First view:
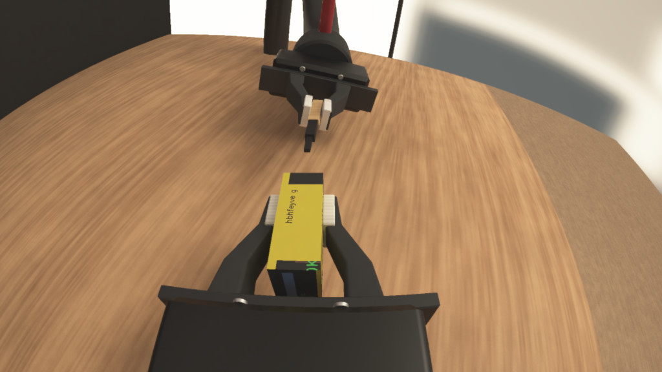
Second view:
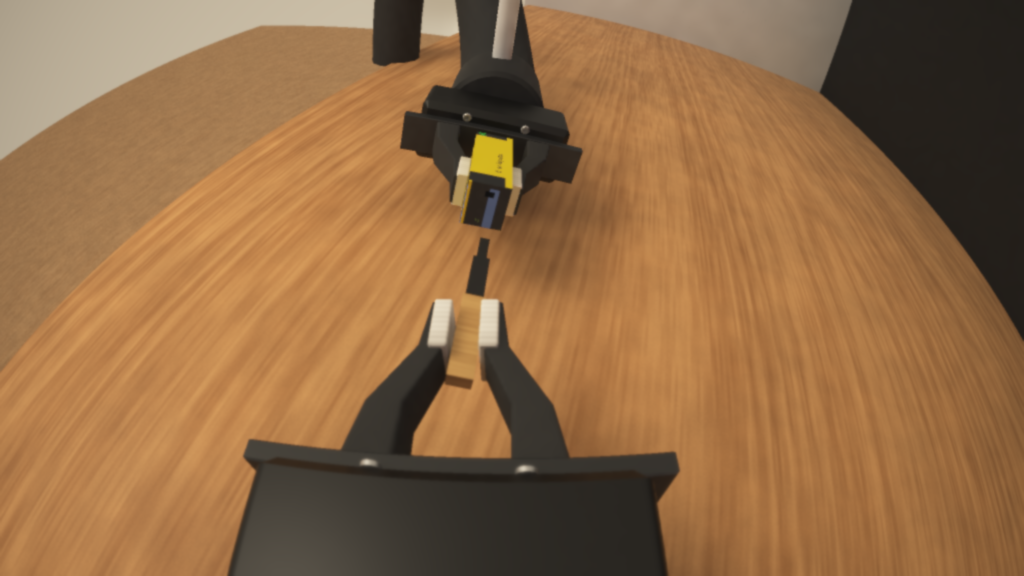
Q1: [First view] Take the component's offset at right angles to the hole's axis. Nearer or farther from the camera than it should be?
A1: farther

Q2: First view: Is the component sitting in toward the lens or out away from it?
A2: out

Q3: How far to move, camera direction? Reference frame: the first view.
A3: 3.0 mm toward the camera.

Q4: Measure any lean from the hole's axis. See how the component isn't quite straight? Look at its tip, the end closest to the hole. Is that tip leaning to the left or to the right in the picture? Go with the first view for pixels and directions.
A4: Left

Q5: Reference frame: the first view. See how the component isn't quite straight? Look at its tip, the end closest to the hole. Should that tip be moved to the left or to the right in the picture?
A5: Right
